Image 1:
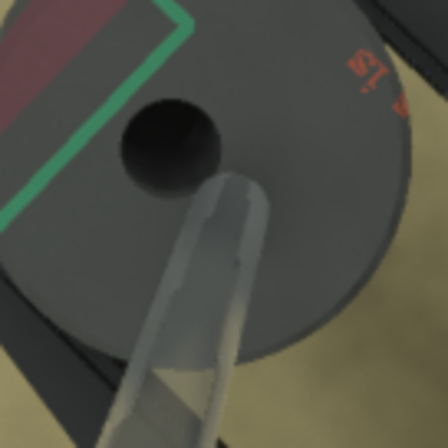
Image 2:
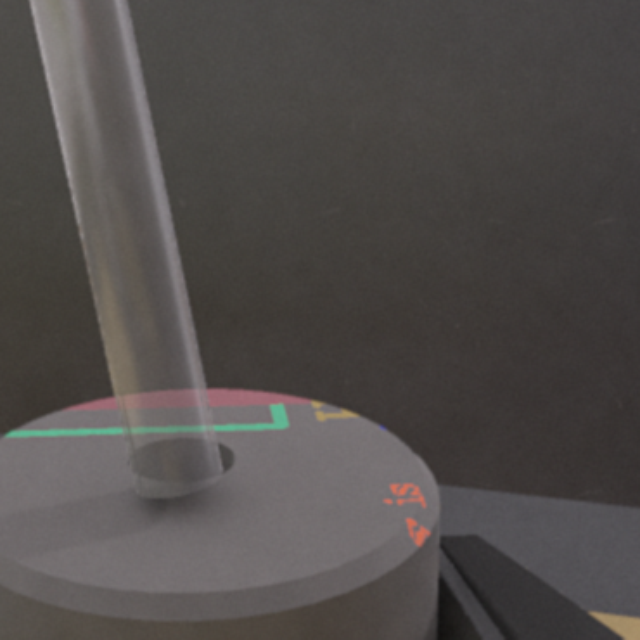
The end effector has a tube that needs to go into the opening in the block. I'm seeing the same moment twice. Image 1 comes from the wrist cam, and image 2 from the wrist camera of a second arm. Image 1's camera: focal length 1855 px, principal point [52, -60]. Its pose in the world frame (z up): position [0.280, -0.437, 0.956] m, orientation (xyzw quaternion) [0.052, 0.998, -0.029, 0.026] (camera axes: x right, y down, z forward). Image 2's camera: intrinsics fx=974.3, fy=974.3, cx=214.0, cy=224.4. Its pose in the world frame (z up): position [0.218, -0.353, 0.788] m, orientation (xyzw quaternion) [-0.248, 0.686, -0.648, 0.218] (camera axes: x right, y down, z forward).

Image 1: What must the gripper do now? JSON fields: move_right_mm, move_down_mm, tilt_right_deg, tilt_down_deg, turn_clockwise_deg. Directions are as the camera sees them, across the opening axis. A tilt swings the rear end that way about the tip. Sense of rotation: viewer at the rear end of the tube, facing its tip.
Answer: {"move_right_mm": -6.1, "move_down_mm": -6.1, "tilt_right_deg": 10, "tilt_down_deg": -4, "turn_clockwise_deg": 0}
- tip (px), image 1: [230, 210]
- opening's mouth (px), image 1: [171, 149]
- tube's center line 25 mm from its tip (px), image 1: [207, 283]
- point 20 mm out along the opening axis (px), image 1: [184, 184]
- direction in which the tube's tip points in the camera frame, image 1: [0.18, -0.13, 0.98]
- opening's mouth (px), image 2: [182, 459]
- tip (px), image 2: [179, 479]
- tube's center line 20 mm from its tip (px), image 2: [134, 265]
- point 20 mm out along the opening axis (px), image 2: [176, 263]
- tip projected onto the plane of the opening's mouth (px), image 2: [179, 498]
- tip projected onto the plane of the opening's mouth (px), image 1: [228, 206]
